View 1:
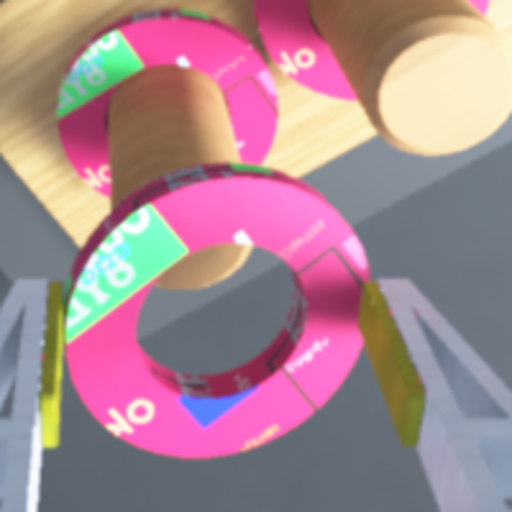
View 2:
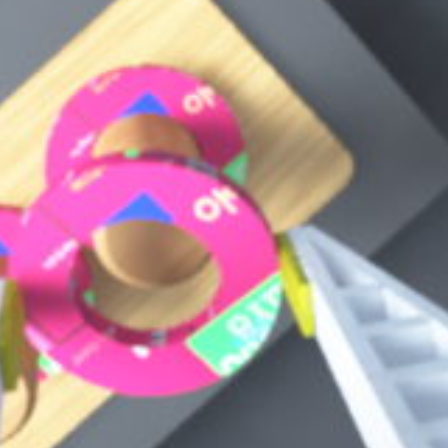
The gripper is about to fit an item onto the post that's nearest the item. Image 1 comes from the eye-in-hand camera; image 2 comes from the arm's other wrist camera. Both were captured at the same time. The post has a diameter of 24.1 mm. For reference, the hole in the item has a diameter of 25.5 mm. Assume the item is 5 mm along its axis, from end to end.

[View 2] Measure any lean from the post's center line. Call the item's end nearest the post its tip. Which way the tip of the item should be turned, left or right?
It should be turned to the left.
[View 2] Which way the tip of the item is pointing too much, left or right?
It points too much to the right.
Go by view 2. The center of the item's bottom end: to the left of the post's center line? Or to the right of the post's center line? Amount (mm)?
left, 3 mm
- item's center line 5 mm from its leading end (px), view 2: (144, 284)
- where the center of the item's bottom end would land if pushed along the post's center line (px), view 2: (142, 234)
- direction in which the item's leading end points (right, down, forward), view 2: [0.00, -0.35, 0.94]
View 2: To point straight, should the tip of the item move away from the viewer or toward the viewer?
away
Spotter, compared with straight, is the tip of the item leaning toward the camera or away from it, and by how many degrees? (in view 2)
Toward the camera, 7°
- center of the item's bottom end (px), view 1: (212, 301)
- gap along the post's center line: 14 mm
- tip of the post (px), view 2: (159, 233)
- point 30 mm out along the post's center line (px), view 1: (204, 386)
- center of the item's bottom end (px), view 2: (147, 267)
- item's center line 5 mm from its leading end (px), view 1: (222, 322)
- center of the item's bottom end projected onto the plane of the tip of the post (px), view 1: (202, 240)
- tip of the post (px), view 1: (184, 239)
